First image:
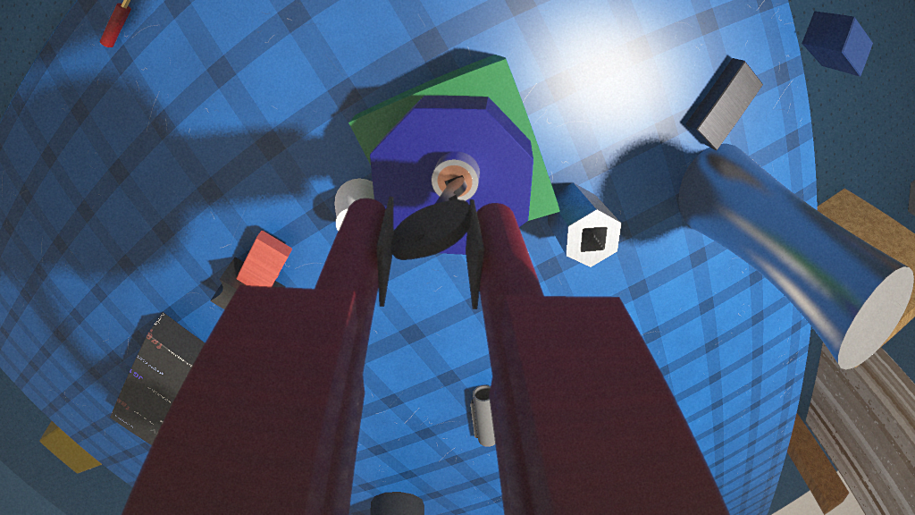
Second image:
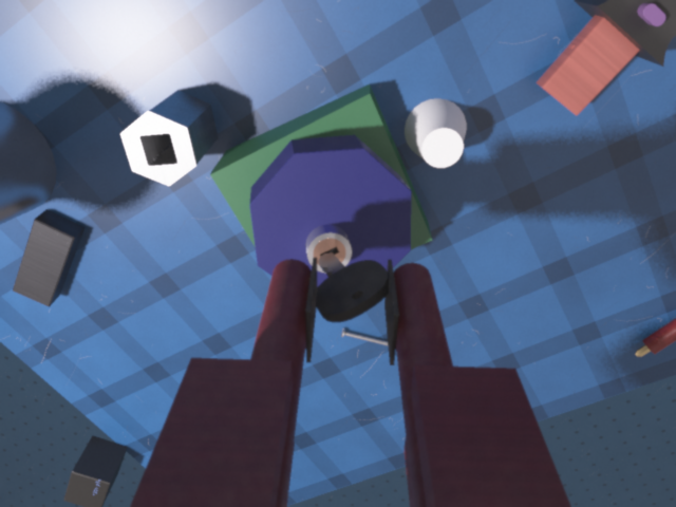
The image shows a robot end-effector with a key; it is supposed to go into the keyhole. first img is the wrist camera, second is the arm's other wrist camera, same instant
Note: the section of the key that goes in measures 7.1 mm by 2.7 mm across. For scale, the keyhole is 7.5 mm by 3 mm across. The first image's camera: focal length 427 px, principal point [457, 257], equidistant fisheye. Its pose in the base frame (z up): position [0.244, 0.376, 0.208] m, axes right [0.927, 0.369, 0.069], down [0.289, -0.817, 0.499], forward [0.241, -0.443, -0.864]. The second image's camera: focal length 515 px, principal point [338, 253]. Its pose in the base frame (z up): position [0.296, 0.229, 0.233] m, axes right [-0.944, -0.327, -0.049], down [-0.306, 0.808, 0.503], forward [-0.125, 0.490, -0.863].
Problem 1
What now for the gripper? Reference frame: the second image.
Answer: Tilt the key's tail end 12 degrees left and 3 degrees away from the camera, pivoting on its tip. Move the key 2.5 mm right and 0.6 mm towards the camera. Then guide it straight in.
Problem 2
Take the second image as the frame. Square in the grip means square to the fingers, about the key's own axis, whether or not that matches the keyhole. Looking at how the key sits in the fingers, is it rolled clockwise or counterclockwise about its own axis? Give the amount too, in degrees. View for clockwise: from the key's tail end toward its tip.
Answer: counterclockwise, 28 degrees
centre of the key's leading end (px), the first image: [460, 180]
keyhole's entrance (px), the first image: [454, 181]
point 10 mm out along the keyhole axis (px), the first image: [451, 192]
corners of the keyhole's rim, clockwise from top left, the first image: [444, 181], [462, 174], [465, 181], [447, 188]
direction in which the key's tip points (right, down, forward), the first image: [0.30, -0.60, 0.74]
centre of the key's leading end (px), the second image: [324, 257]
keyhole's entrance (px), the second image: [329, 253]
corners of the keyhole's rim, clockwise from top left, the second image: [319, 254], [336, 246], [339, 252], [322, 260]
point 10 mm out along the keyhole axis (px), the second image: [332, 264]
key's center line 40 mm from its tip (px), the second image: [359, 299]
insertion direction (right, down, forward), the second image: [-0.12, -0.43, 0.89]
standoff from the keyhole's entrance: 1.4 mm
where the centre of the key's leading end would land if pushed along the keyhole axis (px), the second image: [323, 256]
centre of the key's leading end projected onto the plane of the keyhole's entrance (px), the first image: [461, 179]
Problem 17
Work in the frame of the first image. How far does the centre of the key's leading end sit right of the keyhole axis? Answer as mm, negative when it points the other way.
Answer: 2.1
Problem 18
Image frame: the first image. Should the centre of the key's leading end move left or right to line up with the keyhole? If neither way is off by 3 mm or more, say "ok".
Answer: ok
